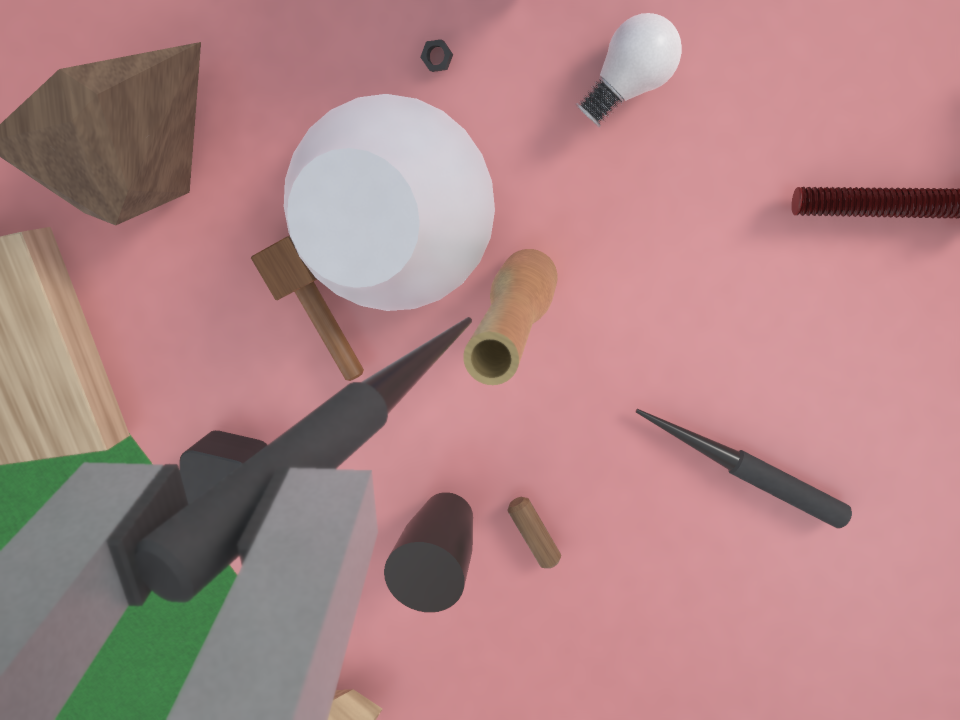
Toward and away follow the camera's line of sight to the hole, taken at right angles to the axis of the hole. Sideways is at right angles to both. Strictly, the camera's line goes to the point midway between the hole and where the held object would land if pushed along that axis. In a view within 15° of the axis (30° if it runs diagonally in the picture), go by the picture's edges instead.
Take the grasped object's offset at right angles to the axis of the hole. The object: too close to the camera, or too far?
Too close
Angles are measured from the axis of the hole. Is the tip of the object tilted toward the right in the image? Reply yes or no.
yes
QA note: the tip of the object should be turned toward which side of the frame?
Left
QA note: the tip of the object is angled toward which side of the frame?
Right
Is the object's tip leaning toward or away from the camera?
It's leaning toward the camera.
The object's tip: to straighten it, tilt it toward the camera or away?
Away, by 15°.
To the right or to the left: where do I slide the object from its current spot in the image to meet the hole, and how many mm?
To the right, 9.3 mm
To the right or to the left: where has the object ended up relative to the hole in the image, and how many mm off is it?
To the left, 9.3 mm
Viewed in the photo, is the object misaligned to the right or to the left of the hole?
Left
